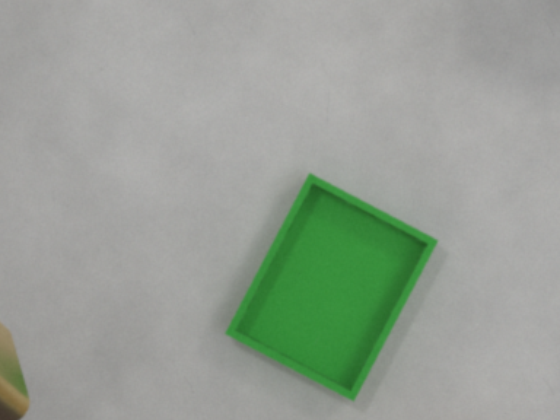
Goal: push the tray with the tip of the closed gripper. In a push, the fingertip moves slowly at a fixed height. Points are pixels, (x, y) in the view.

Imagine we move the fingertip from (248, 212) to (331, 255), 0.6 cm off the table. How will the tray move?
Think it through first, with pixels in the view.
In the view, it goes mostly right.
The center of mass is at (331, 287).
The push's line passes above the center of mass.
Pushing right, above the center of mass, turns it clockwise.
Answer: It slides, and turns clockwise by about 20° (seen from above).
